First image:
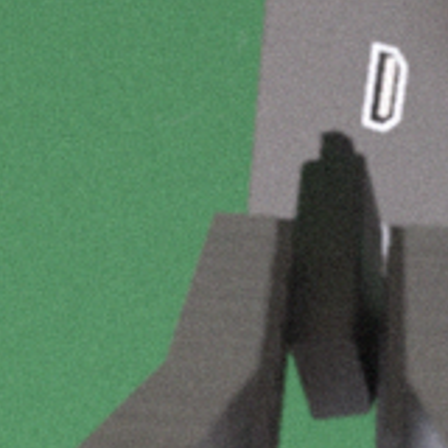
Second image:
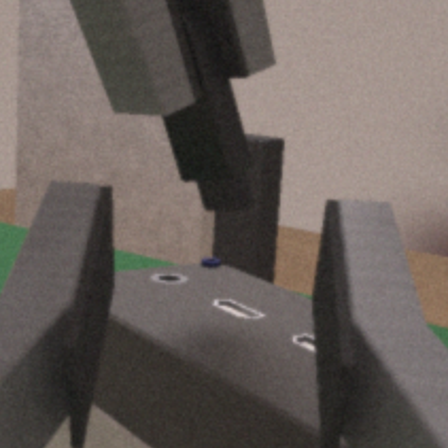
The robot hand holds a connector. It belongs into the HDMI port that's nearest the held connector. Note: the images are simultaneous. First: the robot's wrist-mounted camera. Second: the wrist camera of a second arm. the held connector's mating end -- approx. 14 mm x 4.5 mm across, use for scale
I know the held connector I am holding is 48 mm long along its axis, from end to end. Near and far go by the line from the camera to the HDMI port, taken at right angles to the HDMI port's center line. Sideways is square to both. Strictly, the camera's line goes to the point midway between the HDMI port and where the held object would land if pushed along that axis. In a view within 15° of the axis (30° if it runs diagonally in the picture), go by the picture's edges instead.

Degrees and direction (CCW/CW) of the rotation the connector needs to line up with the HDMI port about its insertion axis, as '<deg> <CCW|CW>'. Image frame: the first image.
18 CW

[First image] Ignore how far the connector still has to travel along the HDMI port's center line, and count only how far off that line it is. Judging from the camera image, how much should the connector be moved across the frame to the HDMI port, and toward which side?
3.8 mm toward the left

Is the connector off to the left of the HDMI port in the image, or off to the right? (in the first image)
It's off to the right.

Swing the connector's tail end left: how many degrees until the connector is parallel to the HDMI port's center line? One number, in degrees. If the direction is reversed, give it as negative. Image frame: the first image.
20

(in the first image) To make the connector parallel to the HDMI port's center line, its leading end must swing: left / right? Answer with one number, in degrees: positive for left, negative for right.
-20
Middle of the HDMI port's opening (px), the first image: (385, 89)
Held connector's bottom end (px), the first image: (345, 166)
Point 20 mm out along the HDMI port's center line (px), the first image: (341, 135)
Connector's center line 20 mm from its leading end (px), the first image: (340, 243)
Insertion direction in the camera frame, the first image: [0.41, -0.48, 0.78]
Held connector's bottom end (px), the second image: (227, 207)
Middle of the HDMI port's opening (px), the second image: (236, 308)
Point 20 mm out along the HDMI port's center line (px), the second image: (241, 230)
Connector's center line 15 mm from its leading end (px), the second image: (210, 150)
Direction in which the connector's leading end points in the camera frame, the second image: [0.27, 0.90, 0.34]
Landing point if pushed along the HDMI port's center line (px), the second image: (220, 308)
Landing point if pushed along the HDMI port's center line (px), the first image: (400, 105)

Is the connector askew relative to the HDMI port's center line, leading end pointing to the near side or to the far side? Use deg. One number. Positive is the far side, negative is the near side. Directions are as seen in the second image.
10

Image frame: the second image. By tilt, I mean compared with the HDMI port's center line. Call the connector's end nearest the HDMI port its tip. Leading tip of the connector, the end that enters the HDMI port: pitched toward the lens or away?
Away
